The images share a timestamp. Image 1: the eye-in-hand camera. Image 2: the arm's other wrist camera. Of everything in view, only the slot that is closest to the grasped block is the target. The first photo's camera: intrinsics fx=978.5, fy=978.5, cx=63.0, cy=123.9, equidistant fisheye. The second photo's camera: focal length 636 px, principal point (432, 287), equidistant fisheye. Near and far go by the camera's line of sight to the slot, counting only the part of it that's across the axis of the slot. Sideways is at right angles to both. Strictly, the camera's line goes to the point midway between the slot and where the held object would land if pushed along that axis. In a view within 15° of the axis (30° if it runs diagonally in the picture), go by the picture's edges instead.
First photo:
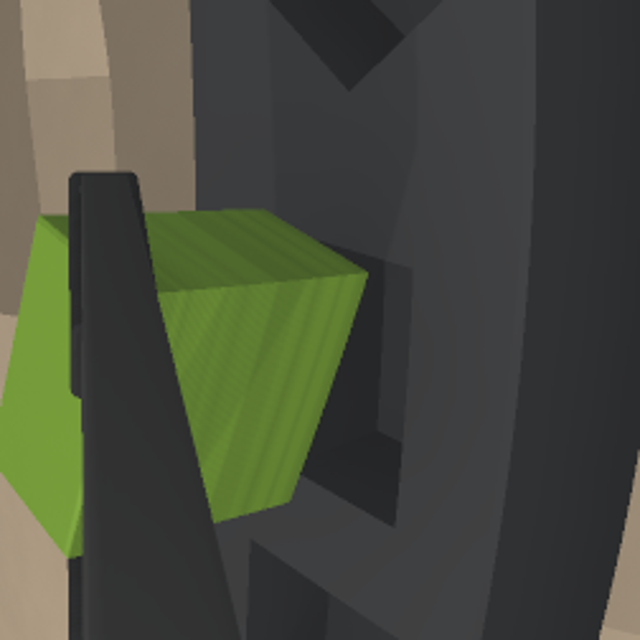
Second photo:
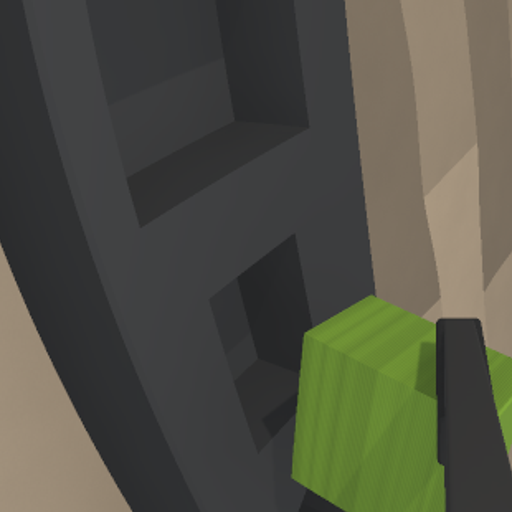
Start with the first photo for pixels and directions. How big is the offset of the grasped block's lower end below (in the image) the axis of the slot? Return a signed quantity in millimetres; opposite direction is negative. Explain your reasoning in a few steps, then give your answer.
Leading end at (280, 356), slot at (344, 379)
Gap along the axis ≈ 14.0 mm
Pushed straight in, it lands at (344, 336)
Its miss has a component of 41.1 px toward the top of the picture
Scale that way ≈ 5.79 px/mm
Offset = 41.1 / 5.79 = 7.1 mm
So: -7.1
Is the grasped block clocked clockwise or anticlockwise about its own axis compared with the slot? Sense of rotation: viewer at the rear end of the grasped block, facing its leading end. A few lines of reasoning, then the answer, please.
Across its leading end, its midline runs from (247, 457) to (315, 242)
Matched to the slot, that would run from (264, 469) to (295, 234)
So it's rolled about 13° clockwise
So: clockwise
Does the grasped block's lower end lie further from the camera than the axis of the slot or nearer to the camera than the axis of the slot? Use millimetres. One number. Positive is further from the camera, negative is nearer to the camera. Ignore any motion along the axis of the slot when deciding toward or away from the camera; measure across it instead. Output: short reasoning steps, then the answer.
The first photo: leading end at (280, 356), slot at (344, 379)
The second photo: leading end at (327, 387), slot at (274, 347)
Let g be the gap along the axis, d the offset away from the first photo's camera, and s the offset downward in the first photo
s ≈ -7.1 mm
In the first photo it looks 8.5 mm out along the axis: 0.78 g + 0.63 d + 0.02 s = 8.5
In the second photo it looks 4.9 mm across the axis (down is positive): -0.98 d - 0.22 s = 4.9
Solving: g = 13.8 mm, d = -3.4 mm
So: -3.4
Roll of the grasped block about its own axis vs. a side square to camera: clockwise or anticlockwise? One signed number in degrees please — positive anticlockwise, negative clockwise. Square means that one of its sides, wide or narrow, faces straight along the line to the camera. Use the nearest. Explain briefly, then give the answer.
Across its leading end, its midline runs from (247, 457) to (315, 242)
Square to the camera, that would run from (297, 478) to (261, 234)
So it's rolled about 35° clockwise
So: -35
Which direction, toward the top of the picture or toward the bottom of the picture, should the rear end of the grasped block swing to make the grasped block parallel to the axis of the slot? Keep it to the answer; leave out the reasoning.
down
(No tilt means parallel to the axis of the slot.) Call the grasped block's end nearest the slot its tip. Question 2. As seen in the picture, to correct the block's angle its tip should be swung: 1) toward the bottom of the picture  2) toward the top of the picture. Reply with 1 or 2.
2
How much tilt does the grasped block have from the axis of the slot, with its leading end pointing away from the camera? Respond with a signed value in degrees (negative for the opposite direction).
7
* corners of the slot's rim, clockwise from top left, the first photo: (291, 232), (413, 268), (394, 528), (286, 466)
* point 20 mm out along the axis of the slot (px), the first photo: (252, 410)
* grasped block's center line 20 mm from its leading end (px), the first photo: (183, 371)
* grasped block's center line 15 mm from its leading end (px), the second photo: (380, 416)
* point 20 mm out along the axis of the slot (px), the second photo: (343, 370)
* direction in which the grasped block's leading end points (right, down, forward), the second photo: [-0.86, -0.37, 0.36]
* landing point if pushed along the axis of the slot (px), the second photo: (281, 370)
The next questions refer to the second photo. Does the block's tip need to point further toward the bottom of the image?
Yes
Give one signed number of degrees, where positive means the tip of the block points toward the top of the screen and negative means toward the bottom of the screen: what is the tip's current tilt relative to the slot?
8
